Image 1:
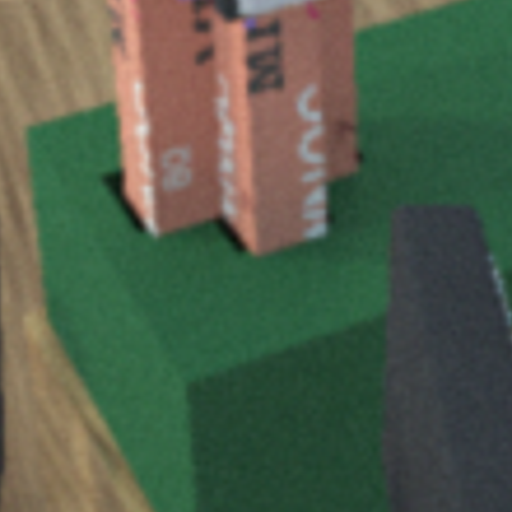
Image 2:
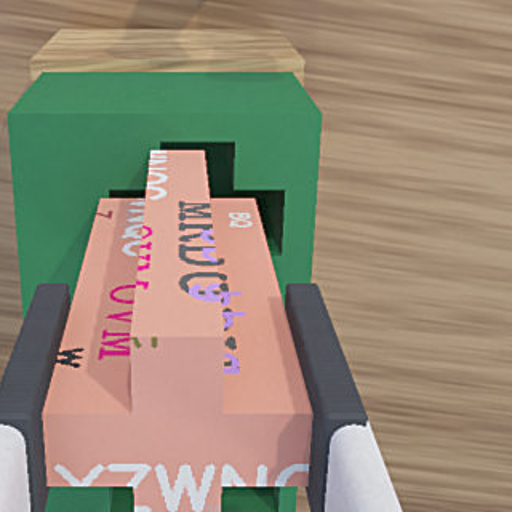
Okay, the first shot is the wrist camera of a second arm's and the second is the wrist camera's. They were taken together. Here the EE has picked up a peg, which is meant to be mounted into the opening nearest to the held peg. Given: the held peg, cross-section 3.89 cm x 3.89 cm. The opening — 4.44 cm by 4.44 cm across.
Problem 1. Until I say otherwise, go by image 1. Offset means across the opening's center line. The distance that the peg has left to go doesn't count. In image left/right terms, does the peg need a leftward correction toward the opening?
Yes

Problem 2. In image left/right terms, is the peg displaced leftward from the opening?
No

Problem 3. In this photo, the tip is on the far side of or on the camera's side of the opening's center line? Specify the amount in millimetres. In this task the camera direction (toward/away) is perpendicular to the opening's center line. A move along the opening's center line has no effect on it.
camera's side, 5 mm

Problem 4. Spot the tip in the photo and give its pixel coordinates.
[242, 182]

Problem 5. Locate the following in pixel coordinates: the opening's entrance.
[232, 168]

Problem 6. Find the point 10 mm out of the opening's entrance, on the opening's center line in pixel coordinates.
[230, 121]

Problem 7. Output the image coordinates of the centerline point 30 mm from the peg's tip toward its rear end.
[233, 37]

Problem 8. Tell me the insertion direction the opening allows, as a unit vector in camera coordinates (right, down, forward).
[0.06, 0.91, 0.41]

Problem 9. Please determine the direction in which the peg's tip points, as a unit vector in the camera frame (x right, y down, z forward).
[0.06, 0.91, 0.41]

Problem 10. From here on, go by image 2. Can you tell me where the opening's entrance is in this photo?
[196, 223]

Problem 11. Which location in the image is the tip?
[177, 222]

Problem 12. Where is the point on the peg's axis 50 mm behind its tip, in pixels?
[177, 339]

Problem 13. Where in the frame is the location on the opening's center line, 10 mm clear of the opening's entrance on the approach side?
[197, 241]

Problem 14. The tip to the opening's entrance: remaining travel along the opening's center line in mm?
0 mm

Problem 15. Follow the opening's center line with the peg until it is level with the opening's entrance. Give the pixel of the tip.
[177, 222]

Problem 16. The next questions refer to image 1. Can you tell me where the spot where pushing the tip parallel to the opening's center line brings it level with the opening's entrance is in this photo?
[242, 183]

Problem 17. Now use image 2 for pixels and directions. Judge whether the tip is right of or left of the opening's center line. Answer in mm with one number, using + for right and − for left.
-5
